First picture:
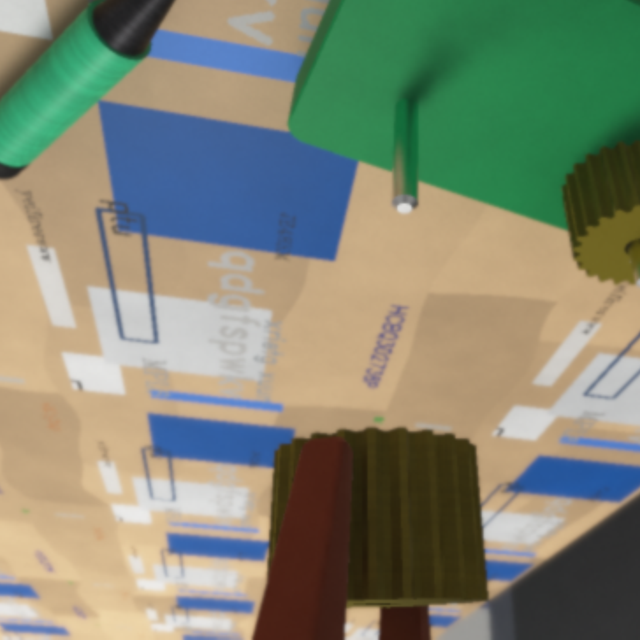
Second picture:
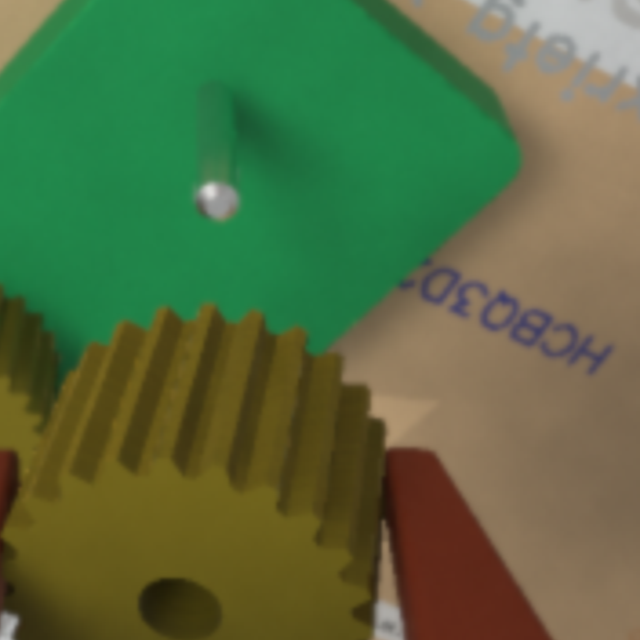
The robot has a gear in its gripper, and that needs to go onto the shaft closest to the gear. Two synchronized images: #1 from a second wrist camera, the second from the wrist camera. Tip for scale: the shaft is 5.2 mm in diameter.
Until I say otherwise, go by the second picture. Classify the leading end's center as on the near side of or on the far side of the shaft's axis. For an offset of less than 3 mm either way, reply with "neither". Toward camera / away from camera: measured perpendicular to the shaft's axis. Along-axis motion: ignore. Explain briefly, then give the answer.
The second picture: leading end at (220, 443), shaft at (217, 207)
The first picture: leading end at (375, 452), shaft at (404, 208)
Let g be the gap along the axis, d the offset away from the second picture's camera, and s the offset to the right in the second picture
s ≈ -0.1 mm
In the second picture it looks 20.7 mm out along the axis: 0.51 g + 0.86 d = 20.7
In the first picture it looks 36.1 mm out along the axis: 0.75 g - 0.2 d - 0.63 s = 36.1
Solving: g = 47.0 mm, d = -3.8 mm
Final answer: near side

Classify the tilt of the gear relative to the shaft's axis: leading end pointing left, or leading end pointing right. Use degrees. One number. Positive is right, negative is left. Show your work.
Leading end at (220, 443)
10 mm back along its center line: (201, 522)
If it were straight, that would be at (222, 523)
The difference has a component of 21.1 px left
At about 12.25 px/mm, that's 21.1 / 12.25 = 1.7 mm
Its tail end leans asin(1.7 / 10) = 10° that way, so its leading end points right
Final answer: 10
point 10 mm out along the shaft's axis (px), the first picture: (403, 249)
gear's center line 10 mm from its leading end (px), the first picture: (376, 526)
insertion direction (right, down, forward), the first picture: [0.03, -0.76, 0.65]
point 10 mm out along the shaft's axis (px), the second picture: (218, 252)
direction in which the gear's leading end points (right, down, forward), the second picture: [0.16, -0.47, 0.87]
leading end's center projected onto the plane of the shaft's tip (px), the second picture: (215, 180)
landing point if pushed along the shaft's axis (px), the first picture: (386, 212)
